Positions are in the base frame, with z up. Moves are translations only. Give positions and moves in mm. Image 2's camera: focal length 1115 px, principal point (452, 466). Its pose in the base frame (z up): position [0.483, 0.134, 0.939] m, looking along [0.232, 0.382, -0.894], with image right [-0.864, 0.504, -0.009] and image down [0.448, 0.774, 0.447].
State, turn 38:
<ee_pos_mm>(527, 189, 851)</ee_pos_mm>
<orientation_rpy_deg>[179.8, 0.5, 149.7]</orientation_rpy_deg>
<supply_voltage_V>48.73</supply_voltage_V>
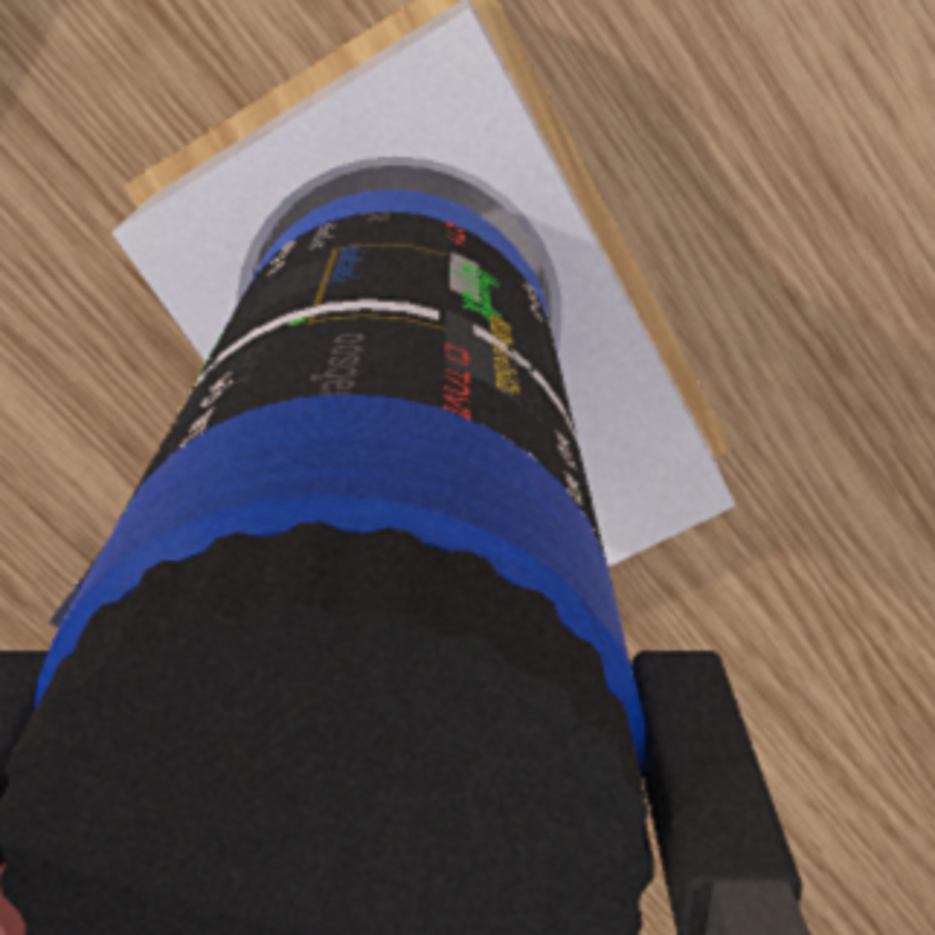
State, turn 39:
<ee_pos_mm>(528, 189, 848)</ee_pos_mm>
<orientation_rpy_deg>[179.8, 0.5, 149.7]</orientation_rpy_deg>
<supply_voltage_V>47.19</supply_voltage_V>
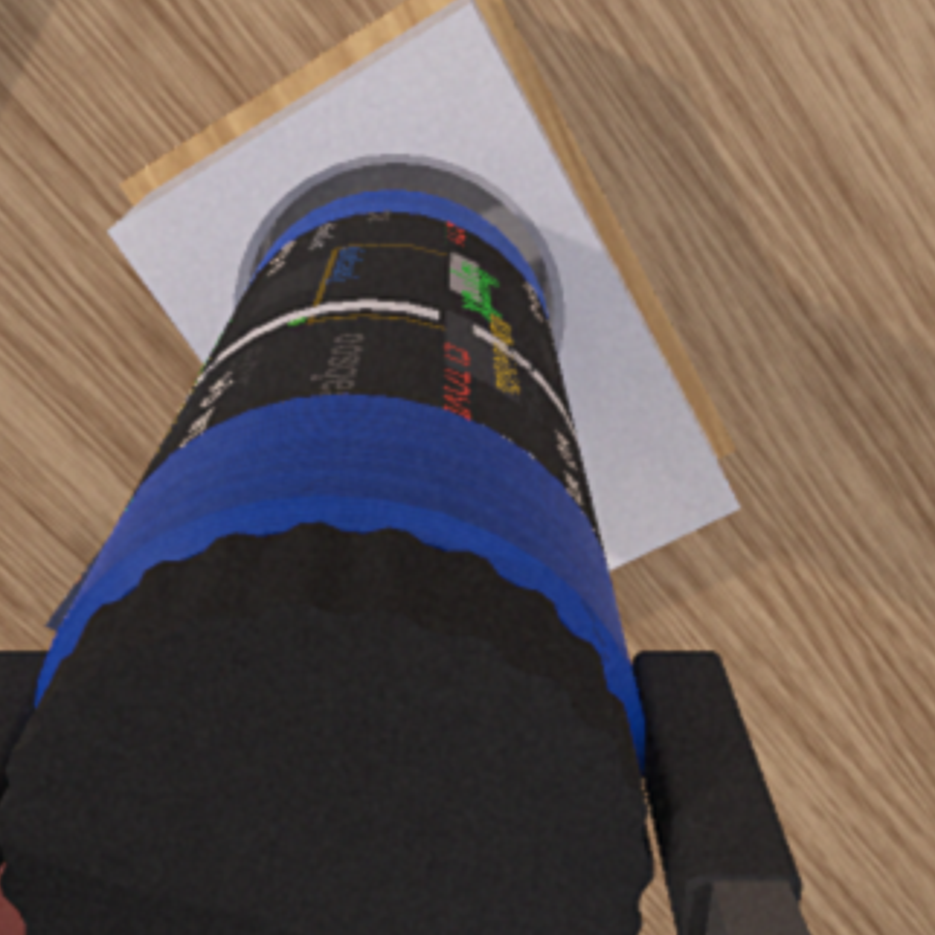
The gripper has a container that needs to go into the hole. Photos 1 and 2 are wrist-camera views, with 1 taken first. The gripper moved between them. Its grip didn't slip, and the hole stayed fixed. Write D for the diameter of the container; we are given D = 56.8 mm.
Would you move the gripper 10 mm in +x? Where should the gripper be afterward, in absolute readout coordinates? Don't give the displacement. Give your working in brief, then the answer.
Now at (528, 189, 848)
Move by (10, 0, 0)
x: 528 + 10 = 538
y: 189 + 0 = 189
z: 848 + 0 = 848
=> (538, 189, 848)
